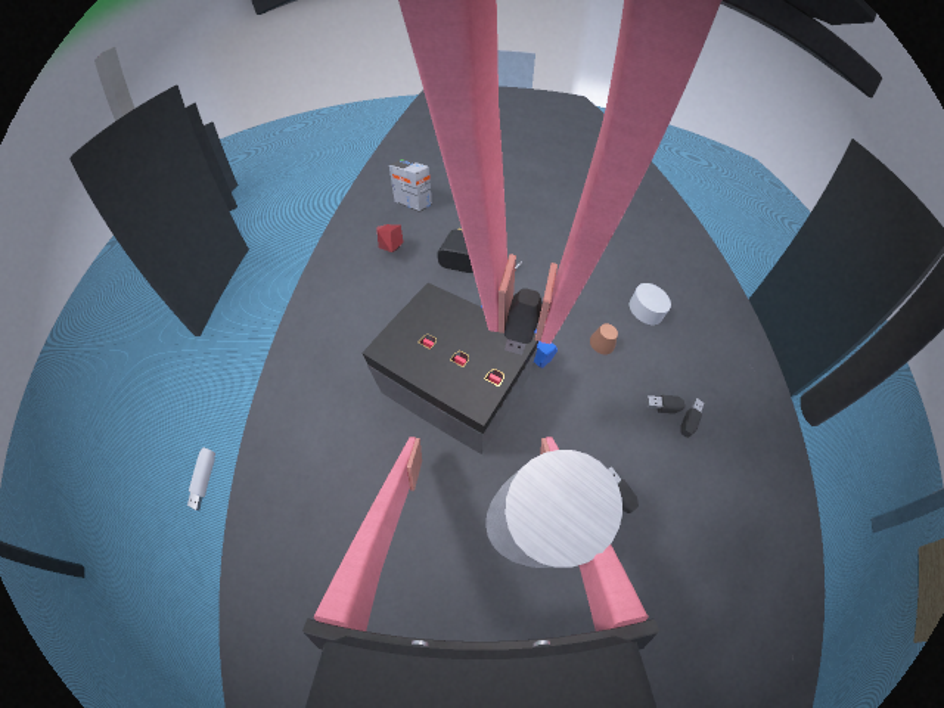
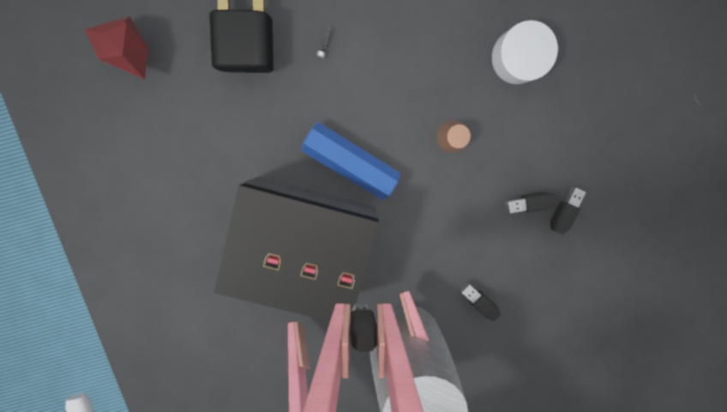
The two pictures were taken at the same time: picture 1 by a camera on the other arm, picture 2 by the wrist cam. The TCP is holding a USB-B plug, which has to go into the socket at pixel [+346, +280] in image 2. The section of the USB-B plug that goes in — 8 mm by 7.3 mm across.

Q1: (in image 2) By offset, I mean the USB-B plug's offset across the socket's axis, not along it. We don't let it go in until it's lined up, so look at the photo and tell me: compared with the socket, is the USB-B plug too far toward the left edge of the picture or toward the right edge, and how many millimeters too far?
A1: Toward the right edge, 7.4 mm

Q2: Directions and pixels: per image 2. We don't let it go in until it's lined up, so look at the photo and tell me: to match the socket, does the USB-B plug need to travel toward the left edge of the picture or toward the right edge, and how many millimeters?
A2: Toward the left edge, 7.4 mm

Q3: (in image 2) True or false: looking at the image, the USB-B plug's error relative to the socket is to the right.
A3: True

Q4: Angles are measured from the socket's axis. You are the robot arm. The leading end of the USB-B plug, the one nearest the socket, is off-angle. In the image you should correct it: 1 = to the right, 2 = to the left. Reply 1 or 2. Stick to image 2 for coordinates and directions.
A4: 1

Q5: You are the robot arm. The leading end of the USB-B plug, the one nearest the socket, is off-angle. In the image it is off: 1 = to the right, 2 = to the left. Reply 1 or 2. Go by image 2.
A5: 2

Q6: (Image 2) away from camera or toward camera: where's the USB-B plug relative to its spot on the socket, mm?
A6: away from camera, 2.9 mm

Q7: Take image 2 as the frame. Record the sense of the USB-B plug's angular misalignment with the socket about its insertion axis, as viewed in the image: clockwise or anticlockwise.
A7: anticlockwise
